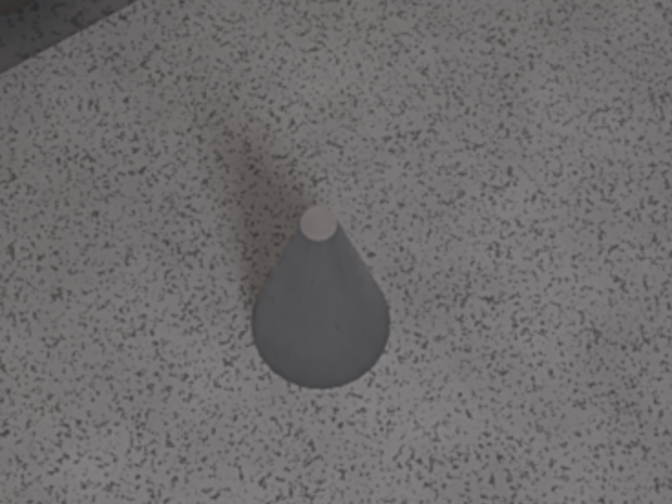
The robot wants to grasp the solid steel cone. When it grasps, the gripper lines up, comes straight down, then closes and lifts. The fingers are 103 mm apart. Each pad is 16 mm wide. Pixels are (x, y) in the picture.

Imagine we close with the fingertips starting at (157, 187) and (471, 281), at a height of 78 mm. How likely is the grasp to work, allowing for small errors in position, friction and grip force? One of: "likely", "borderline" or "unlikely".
borderline
